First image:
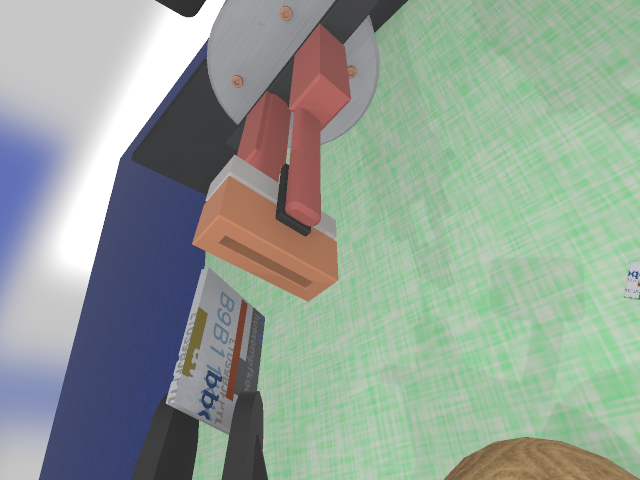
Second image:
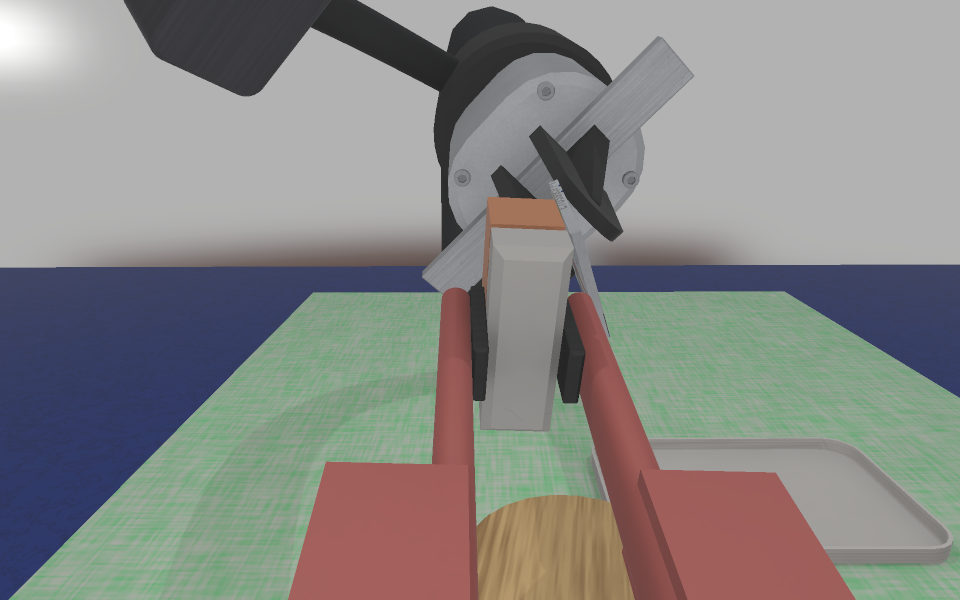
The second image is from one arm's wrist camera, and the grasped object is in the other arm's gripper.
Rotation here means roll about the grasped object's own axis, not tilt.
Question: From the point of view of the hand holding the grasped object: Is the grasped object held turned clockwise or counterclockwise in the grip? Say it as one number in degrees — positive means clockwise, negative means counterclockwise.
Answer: -28
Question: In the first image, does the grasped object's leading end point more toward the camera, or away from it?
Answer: away
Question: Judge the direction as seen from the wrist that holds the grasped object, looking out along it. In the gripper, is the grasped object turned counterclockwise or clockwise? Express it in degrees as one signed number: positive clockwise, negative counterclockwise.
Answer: -28
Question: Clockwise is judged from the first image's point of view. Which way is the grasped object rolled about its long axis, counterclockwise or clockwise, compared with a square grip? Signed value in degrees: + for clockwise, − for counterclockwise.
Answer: -28
